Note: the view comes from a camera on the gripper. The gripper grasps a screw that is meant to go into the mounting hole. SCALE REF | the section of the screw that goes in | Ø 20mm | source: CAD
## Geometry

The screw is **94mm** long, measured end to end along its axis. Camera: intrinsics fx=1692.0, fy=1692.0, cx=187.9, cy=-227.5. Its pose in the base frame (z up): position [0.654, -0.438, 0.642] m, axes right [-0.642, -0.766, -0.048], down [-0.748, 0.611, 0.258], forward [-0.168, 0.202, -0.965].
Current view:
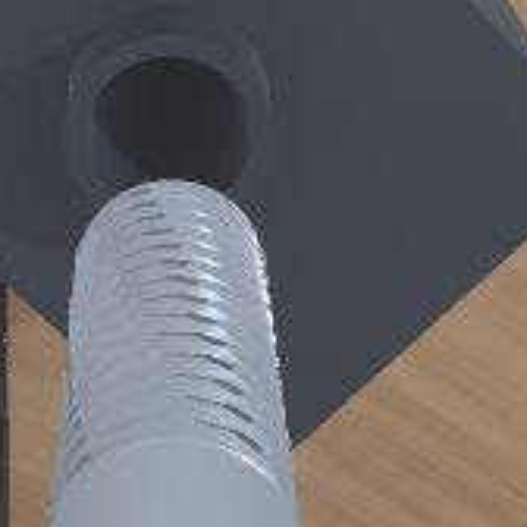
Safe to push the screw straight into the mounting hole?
Yes. It's lined up and straight, so push it straight in.
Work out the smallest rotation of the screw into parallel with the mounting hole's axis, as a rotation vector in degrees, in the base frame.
[0, 0, 0]
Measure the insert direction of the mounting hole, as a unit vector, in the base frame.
[-0.01, 0.09, -1.00]
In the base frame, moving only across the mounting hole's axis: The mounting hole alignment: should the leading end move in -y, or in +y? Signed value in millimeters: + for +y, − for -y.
0
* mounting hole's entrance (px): [169, 135]
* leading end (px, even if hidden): [170, 264]
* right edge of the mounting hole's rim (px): [252, 133]
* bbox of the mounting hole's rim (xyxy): [86, 57, 252, 212]
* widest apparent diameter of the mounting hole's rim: 166 px
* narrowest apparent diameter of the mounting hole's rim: 155 px
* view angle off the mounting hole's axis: 23.4°
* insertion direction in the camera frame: [-0.02, -0.20, 0.98]
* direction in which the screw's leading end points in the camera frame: [-0.02, -0.20, 0.98]
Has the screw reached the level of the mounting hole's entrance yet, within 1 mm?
no
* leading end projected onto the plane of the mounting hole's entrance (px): [168, 134]
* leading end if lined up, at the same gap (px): [171, 265]
